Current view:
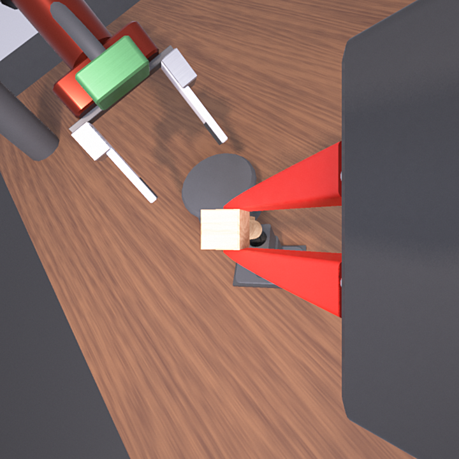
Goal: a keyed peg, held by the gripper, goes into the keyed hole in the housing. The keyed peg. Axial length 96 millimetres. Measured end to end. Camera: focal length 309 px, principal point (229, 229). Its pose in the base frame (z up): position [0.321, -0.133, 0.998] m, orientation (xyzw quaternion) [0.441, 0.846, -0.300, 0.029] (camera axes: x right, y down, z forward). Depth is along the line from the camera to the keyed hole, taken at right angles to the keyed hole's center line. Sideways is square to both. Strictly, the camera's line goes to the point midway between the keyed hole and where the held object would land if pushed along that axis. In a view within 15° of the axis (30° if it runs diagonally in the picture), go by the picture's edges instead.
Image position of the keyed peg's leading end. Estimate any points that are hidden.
(252, 229)
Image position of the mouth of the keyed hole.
(256, 237)
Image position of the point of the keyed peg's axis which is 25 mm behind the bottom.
(246, 229)
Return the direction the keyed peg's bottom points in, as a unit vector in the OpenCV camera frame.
[0.27, 0.00, 0.96]
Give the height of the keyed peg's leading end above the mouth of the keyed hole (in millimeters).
8
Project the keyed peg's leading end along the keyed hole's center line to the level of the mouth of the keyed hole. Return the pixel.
(255, 233)
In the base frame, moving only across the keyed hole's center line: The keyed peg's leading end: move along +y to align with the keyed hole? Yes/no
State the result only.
Yes
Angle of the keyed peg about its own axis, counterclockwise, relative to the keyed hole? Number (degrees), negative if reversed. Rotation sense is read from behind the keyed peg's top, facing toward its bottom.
0
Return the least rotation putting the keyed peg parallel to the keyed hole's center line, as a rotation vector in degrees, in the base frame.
[19, -22, 0]
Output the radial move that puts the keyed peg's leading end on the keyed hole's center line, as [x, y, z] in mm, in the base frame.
[2.3, 3.5, 0.0]
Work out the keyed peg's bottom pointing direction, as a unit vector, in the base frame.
[-0.37, -0.32, -0.87]
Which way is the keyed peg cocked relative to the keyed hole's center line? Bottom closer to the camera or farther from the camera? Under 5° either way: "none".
Farther
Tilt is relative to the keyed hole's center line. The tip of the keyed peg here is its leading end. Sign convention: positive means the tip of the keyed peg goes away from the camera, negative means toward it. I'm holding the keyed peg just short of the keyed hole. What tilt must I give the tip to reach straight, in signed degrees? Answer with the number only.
-28
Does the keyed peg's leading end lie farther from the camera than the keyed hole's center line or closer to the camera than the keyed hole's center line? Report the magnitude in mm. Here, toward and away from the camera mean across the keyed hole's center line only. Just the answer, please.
4 mm farther
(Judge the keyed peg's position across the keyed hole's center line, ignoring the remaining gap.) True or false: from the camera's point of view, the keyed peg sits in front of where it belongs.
False
